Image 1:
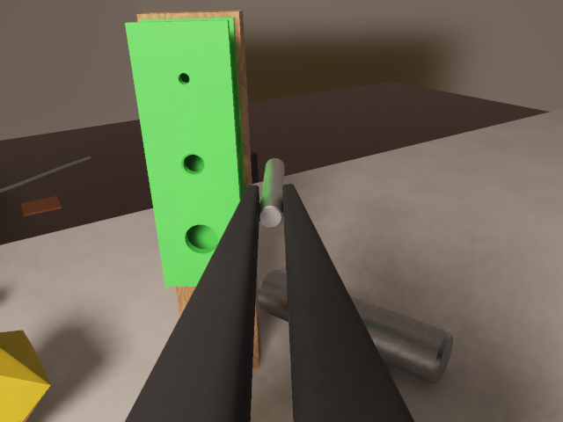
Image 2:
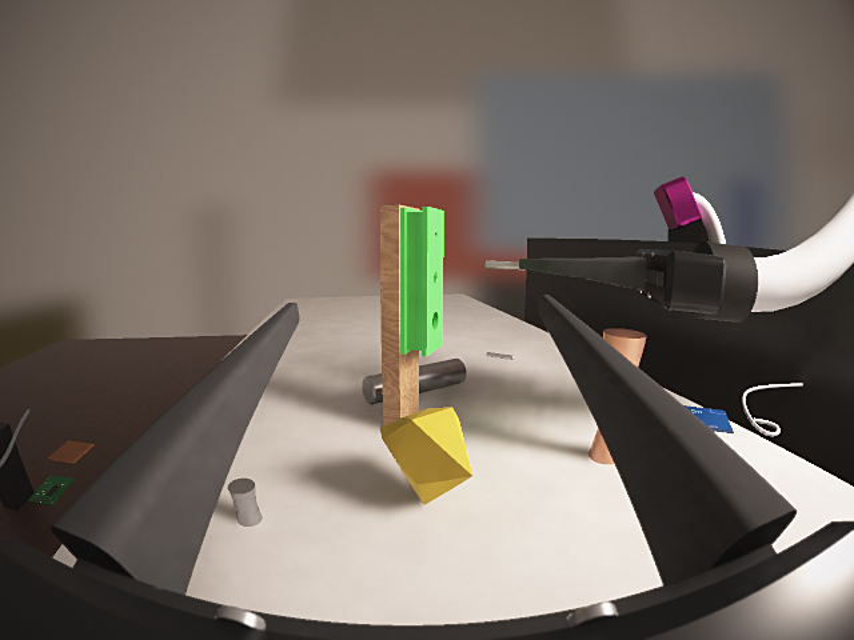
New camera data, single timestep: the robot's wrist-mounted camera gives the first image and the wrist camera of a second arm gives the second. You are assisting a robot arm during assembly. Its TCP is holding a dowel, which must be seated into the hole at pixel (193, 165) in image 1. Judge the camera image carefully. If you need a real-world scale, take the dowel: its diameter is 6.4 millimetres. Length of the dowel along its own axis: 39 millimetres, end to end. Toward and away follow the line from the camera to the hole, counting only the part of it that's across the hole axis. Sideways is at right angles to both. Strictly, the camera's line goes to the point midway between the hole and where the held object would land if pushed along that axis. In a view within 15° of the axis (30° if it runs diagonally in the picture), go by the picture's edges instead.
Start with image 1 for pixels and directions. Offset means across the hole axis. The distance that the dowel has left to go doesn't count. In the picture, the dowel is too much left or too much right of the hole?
Too much right
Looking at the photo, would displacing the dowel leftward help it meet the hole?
Yes
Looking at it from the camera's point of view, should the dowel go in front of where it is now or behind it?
behind
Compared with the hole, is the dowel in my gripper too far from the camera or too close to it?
It's too close to the camera.
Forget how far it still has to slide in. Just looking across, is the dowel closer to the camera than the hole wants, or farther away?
closer
